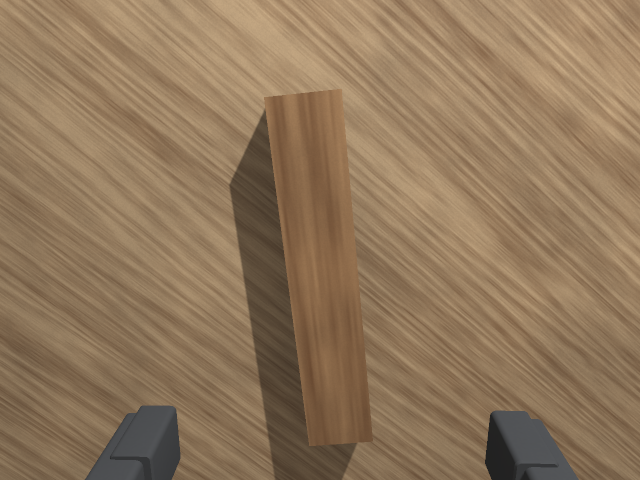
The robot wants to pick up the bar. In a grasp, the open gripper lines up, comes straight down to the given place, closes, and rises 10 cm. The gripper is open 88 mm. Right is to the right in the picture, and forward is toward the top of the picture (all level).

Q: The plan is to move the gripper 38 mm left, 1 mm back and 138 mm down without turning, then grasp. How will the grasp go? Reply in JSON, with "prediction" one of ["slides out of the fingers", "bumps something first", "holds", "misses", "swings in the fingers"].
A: {"prediction": "bumps something first"}
